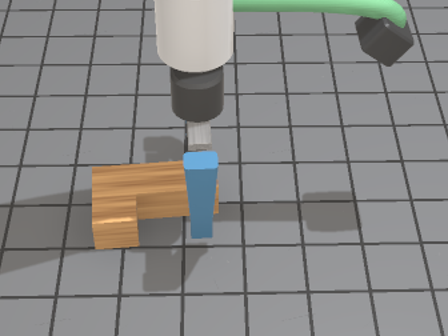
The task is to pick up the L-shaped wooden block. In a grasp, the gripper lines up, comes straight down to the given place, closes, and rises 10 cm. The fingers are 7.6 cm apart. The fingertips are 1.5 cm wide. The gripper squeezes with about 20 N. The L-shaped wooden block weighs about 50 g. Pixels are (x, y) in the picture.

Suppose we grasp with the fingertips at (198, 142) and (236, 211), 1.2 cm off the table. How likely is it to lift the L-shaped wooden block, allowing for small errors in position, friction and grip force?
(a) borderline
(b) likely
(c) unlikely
a
